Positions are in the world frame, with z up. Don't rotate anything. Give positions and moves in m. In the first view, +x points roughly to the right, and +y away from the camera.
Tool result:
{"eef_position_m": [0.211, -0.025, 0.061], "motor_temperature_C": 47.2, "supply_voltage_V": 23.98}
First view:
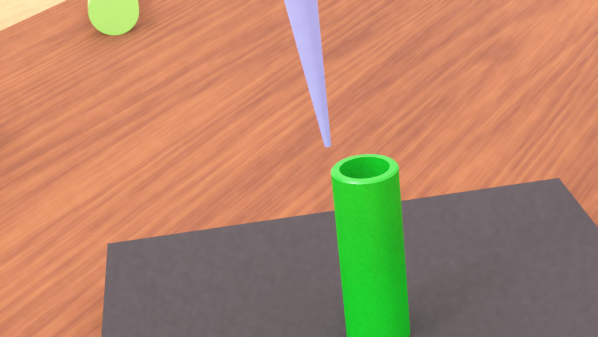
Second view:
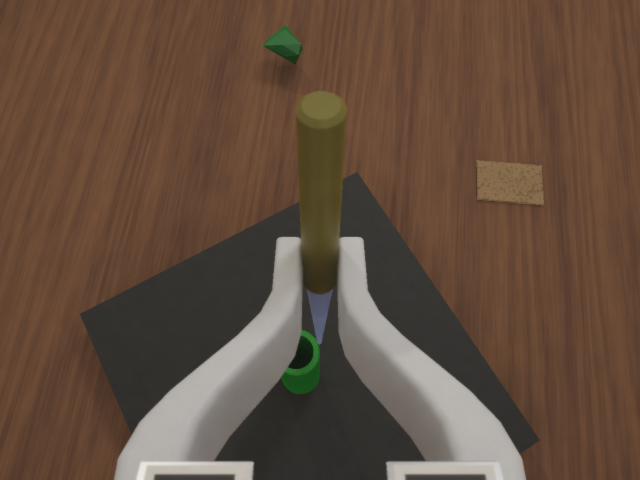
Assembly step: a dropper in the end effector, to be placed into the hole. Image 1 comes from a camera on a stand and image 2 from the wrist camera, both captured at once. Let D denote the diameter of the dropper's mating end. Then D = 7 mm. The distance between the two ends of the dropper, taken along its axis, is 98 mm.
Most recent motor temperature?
47.2 C
